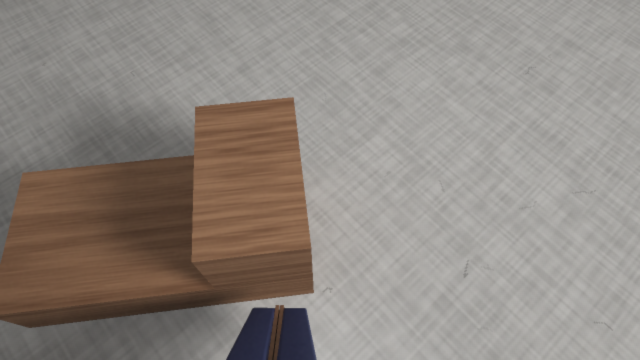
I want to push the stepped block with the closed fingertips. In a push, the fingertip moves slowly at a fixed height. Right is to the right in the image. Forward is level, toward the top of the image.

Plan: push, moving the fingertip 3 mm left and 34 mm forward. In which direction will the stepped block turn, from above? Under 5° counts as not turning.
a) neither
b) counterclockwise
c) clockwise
b
